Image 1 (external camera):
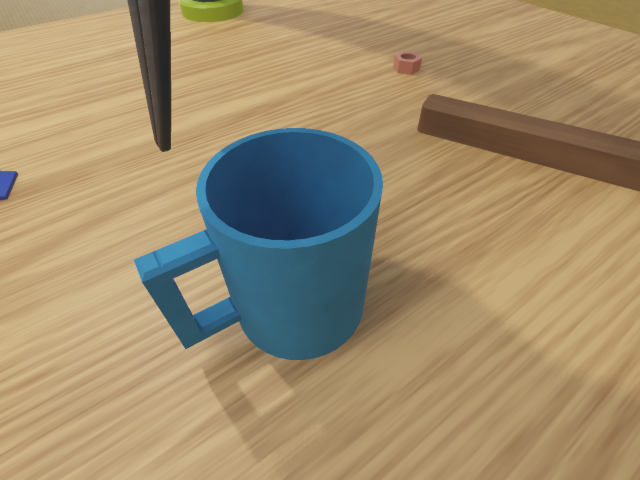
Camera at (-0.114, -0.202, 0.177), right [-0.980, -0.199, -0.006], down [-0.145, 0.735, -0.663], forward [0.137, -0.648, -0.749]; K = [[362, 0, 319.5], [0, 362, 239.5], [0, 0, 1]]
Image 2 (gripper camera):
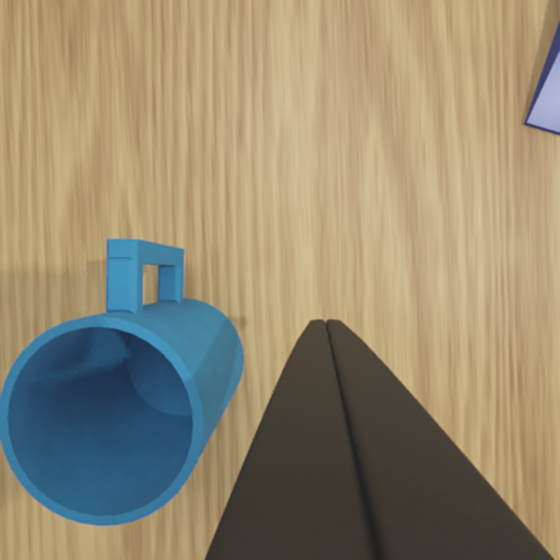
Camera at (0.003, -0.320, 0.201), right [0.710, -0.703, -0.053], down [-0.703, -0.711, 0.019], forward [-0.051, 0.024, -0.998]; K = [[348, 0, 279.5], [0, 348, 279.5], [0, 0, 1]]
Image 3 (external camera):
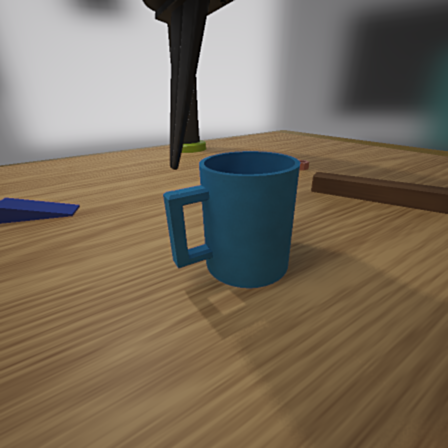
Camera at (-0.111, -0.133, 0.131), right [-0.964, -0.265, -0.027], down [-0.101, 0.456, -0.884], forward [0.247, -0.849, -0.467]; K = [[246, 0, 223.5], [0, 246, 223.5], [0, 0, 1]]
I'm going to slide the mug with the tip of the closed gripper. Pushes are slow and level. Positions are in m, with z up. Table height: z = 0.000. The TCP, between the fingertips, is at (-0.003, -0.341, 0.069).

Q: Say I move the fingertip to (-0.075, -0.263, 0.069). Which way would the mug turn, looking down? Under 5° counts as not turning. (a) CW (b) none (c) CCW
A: c
